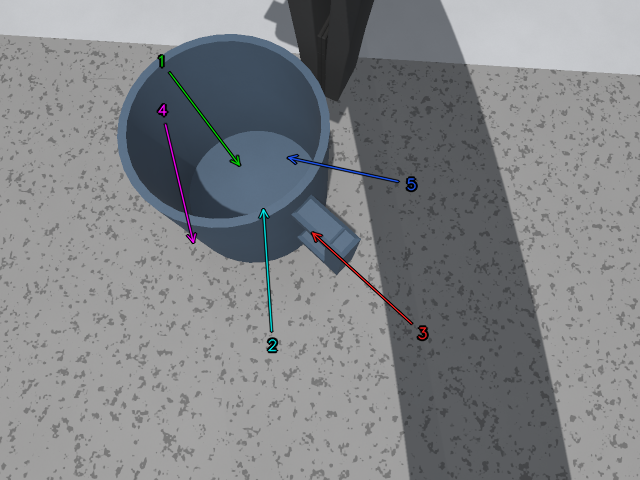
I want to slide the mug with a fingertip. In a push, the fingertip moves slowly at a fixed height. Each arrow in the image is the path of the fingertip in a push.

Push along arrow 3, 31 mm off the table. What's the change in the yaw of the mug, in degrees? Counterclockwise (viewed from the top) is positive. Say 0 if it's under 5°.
0

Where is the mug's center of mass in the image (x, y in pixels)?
(253, 178)
